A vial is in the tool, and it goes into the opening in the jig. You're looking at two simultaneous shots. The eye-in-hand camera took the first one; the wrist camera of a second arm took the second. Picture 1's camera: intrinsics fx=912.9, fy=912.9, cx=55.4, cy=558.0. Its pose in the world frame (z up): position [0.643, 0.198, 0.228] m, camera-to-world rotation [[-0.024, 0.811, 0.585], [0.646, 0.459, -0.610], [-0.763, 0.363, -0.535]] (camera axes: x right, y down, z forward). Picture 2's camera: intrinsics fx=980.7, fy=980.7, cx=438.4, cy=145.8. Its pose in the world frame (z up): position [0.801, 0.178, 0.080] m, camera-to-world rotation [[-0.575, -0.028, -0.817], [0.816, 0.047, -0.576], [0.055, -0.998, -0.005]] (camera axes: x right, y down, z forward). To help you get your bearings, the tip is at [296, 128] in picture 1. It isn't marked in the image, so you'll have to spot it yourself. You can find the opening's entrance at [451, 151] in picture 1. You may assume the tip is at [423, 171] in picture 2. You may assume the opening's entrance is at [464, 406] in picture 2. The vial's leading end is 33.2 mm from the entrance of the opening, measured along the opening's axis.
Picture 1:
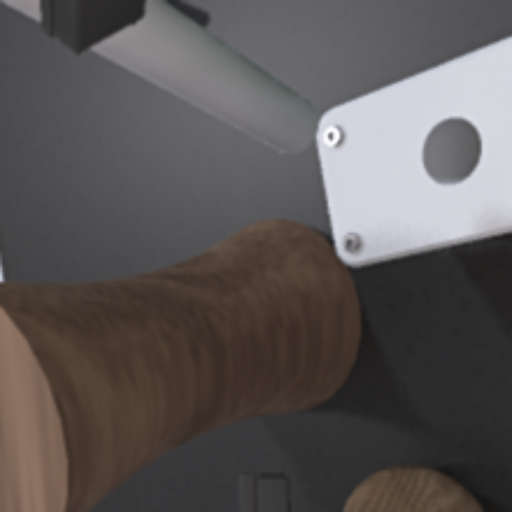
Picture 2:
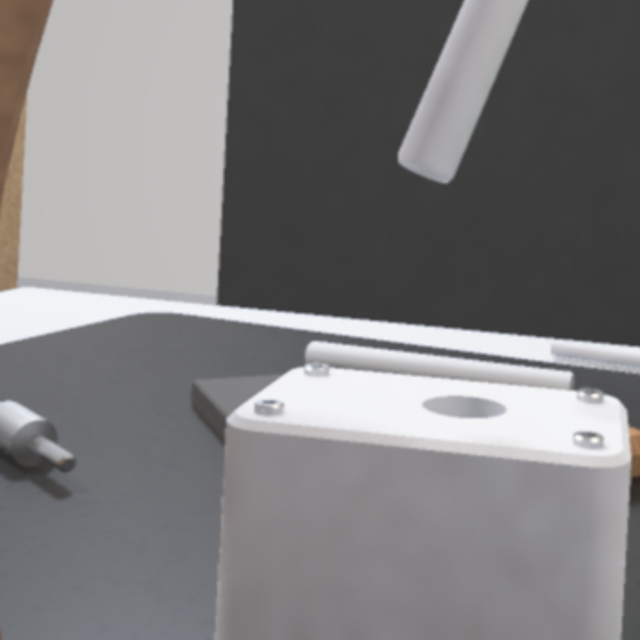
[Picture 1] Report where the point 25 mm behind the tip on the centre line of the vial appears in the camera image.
[239, 92]

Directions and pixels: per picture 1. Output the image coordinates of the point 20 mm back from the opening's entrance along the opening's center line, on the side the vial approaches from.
[394, 165]

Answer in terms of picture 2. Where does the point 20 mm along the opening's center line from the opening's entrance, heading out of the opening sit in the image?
[472, 268]

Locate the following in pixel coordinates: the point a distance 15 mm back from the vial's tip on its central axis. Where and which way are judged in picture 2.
[459, 86]

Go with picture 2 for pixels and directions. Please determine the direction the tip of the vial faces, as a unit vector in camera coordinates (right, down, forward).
[-0.39, 0.91, -0.17]

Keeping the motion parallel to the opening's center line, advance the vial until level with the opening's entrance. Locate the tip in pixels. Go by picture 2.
[411, 382]

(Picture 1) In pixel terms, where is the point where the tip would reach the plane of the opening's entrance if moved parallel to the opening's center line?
[397, 110]

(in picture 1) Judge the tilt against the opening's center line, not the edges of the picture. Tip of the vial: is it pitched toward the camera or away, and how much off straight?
Away, 17°

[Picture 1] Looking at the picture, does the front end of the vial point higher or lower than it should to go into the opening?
lower

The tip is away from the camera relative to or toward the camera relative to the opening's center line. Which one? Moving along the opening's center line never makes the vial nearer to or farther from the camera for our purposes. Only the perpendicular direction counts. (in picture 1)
away

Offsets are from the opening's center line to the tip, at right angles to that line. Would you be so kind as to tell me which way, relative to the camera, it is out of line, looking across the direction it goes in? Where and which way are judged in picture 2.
Away from the camera

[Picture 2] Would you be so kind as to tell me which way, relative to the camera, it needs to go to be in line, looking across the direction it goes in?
Toward the camera
